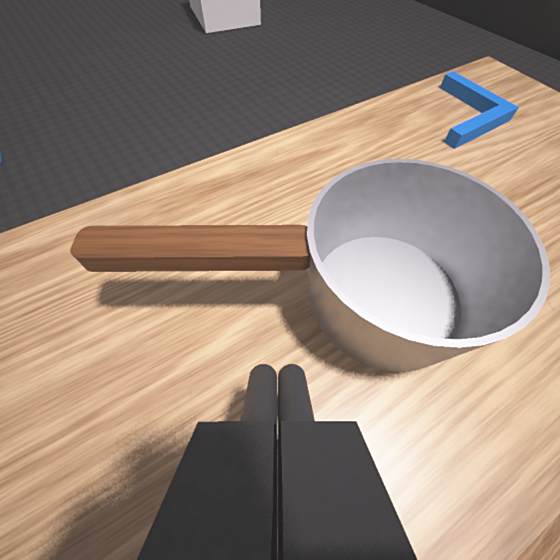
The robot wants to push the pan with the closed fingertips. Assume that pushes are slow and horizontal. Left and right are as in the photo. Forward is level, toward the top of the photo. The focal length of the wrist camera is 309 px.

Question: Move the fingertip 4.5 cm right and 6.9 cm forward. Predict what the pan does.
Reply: It slides, and turns clockwise by about 10° (seen from above).

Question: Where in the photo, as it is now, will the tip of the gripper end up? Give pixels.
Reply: (355, 261)

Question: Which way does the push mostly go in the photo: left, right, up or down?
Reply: up

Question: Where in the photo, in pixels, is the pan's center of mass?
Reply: (385, 275)

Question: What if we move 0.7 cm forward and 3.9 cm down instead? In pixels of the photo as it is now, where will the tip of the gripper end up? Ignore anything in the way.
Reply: (277, 386)

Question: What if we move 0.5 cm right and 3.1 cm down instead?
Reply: (286, 397)

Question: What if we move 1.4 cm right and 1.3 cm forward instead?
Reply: (306, 357)

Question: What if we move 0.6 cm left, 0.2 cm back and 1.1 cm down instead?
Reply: (264, 393)

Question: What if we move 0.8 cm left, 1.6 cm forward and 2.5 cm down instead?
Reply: (263, 364)

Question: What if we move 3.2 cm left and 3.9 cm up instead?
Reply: (186, 358)

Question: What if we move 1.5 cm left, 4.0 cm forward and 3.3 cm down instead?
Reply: (253, 329)
